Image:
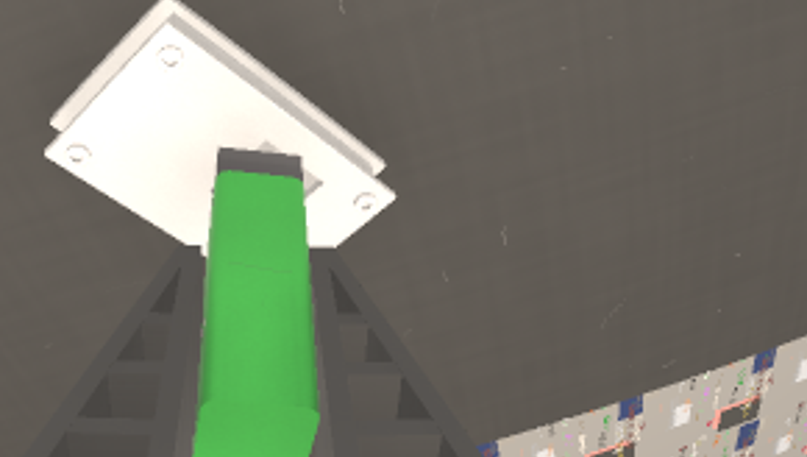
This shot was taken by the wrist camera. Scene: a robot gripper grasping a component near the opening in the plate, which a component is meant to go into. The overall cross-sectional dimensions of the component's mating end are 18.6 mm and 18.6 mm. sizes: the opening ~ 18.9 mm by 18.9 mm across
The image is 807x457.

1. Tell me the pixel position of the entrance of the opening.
[267, 187]
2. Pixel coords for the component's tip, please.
[254, 183]
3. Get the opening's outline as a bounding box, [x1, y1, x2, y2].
[209, 140, 324, 230]
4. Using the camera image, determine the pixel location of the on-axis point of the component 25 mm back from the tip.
[254, 252]
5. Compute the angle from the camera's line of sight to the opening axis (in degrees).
38.6
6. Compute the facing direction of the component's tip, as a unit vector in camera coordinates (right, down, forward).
[0.03, -0.60, 0.80]
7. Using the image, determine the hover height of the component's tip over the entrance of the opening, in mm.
1.4
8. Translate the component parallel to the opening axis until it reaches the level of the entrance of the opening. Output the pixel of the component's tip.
[254, 179]
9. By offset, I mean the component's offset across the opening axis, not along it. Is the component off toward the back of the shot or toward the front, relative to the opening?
Toward the front
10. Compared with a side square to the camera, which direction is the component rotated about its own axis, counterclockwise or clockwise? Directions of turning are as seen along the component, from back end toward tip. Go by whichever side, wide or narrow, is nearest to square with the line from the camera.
clockwise
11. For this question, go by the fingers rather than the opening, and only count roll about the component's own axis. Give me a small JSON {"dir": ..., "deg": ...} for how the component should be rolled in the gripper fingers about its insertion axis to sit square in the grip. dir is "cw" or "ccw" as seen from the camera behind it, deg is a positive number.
{"dir": "ccw", "deg": 7.1}
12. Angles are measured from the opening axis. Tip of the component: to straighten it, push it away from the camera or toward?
Toward
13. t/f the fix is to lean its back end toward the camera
false
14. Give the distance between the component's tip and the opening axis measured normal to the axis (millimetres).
3.8
